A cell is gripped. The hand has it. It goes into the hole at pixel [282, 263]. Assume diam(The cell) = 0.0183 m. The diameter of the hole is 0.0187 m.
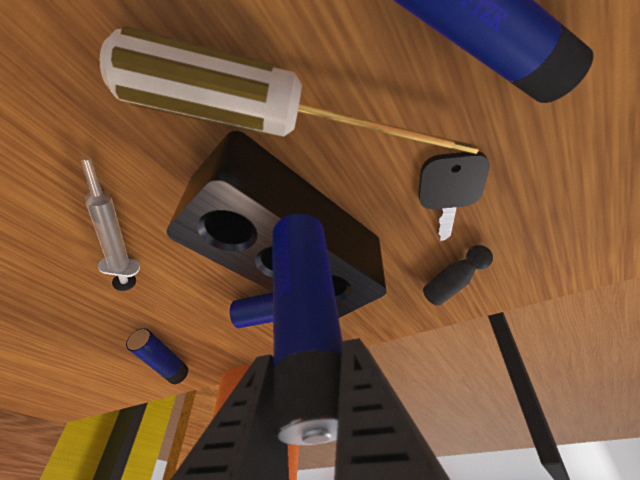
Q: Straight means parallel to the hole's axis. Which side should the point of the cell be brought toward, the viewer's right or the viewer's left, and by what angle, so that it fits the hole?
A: The viewer's right, 7°
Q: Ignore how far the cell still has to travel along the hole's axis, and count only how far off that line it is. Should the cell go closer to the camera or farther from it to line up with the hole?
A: Farther
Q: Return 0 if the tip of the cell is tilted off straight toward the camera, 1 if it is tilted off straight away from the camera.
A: 1
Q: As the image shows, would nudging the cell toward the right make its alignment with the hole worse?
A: Yes
